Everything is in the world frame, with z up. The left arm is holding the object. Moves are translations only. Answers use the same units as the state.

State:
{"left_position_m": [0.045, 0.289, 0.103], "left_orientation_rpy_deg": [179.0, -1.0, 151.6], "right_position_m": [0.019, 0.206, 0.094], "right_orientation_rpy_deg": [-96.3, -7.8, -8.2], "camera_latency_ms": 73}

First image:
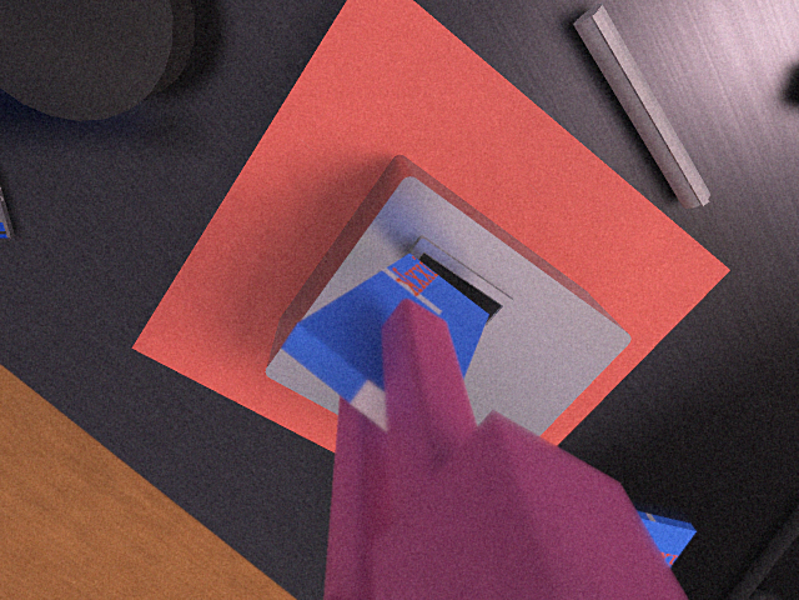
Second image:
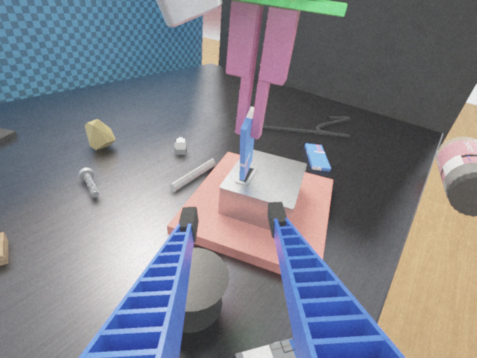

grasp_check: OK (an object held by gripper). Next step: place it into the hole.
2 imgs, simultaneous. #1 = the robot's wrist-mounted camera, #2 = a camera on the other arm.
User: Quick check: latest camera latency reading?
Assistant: 73 ms
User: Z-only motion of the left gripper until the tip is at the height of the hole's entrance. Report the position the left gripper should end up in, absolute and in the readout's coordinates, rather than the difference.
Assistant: [0.045, 0.289, 0.094]
